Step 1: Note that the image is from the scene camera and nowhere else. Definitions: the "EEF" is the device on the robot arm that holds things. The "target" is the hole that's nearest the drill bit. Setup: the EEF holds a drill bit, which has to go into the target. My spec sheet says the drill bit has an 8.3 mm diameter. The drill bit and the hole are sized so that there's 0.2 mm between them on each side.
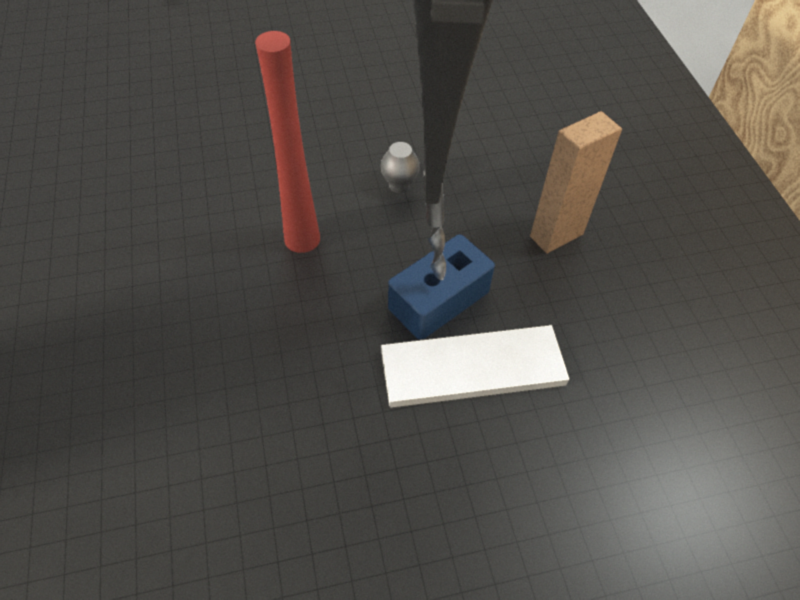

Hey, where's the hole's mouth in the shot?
(432, 279)
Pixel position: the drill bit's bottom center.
(438, 274)
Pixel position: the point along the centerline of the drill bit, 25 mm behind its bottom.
(436, 243)
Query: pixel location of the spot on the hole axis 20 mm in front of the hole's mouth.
(434, 256)
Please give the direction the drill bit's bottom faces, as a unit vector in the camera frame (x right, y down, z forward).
[0.08, 0.59, 0.80]
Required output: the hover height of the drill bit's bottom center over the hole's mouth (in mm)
10 mm
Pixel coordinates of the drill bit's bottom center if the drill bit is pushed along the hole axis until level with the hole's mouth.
(437, 286)
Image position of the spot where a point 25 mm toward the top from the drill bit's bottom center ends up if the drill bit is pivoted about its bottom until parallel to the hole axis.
(442, 244)
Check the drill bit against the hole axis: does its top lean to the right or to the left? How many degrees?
left, 6°
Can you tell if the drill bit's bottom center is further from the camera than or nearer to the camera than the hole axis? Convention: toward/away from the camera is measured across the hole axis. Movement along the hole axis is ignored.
nearer
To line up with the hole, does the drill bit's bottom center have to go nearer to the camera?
no
